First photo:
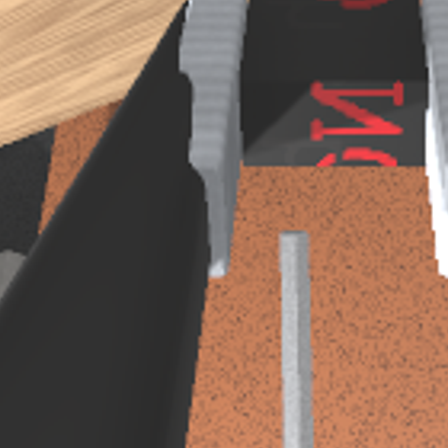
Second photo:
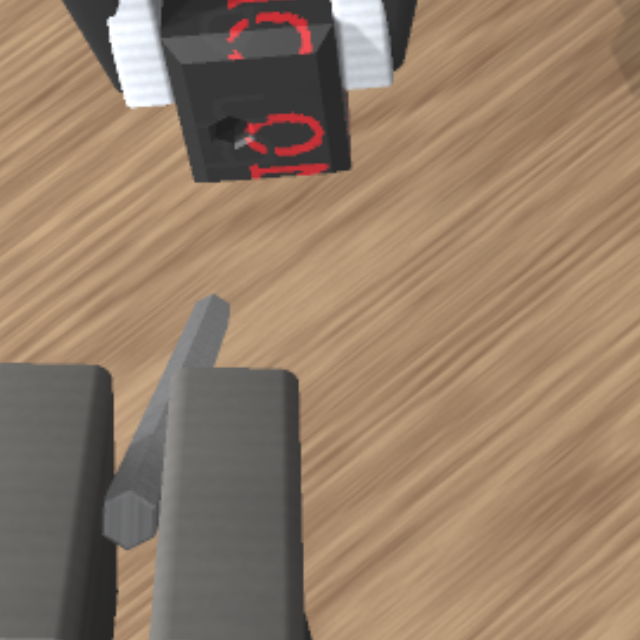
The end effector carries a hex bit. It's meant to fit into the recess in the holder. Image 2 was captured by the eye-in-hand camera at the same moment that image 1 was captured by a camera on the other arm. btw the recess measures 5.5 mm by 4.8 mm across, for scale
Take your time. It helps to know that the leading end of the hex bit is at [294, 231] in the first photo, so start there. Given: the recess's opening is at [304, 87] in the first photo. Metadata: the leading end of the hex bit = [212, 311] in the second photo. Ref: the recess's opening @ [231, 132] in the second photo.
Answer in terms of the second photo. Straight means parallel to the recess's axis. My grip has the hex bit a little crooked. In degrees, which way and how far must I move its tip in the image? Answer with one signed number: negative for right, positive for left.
4.1°
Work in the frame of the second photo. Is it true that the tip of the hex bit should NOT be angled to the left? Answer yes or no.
no
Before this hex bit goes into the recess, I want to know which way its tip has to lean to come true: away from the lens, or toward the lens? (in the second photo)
Toward the lens
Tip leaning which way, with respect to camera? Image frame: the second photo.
Away from the camera.
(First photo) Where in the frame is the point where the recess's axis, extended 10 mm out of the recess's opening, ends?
[305, 141]
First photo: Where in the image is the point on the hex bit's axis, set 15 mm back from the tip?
[296, 343]
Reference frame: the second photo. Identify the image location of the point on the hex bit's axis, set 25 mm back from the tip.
[193, 359]
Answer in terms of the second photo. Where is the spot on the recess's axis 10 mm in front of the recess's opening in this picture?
[230, 191]
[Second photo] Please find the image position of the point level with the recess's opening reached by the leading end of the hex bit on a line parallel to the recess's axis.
[217, 135]
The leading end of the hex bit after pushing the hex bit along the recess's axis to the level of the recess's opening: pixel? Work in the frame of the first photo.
[290, 85]
